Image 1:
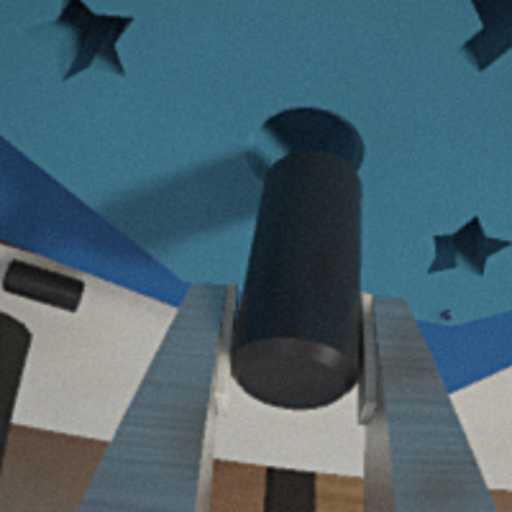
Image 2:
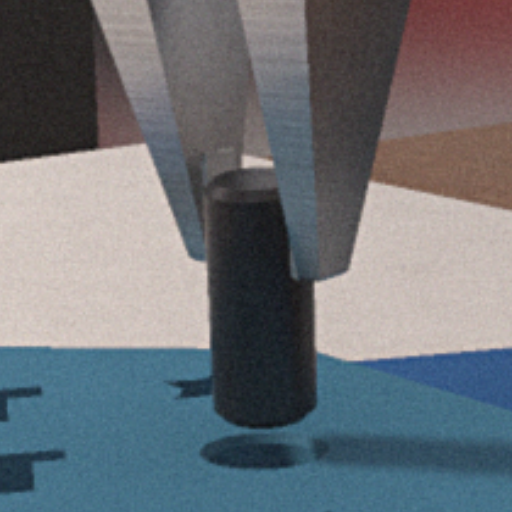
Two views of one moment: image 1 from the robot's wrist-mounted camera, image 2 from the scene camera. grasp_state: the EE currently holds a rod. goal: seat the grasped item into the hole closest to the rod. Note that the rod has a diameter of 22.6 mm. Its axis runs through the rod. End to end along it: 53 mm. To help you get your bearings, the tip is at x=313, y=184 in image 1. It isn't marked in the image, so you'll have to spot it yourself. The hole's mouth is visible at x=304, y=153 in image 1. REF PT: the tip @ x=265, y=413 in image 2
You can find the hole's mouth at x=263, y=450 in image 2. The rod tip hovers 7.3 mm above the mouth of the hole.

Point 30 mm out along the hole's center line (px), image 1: x=301, y=252
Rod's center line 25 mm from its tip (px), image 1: x=304, y=265
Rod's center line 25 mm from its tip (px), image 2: x=261, y=304
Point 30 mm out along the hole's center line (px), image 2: x=260, y=315
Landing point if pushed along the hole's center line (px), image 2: x=266, y=445
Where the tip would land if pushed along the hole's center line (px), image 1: x=313, y=163

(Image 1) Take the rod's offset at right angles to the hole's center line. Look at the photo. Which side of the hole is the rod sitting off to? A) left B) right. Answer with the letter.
B

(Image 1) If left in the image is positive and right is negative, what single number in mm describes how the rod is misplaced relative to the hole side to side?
-2.2 mm

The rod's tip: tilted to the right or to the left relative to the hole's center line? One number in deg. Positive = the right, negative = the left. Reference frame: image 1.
+3

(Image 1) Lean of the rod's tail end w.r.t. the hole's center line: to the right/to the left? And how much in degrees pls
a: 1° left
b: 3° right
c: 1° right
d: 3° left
d

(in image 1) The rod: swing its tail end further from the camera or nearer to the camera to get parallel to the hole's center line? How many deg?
4° further

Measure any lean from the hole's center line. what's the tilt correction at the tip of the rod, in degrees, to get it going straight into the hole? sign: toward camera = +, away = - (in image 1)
+4°

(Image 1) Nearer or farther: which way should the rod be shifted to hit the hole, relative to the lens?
Nearer

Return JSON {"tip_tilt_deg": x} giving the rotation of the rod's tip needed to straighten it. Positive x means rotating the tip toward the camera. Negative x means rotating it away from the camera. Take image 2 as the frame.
{"tip_tilt_deg": 5}

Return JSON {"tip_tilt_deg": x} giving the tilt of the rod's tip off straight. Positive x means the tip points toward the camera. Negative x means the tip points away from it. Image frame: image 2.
{"tip_tilt_deg": -5}

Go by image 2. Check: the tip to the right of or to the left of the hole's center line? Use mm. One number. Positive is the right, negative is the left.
+0.6

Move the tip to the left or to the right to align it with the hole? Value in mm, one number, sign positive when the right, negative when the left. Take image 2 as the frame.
-0.6
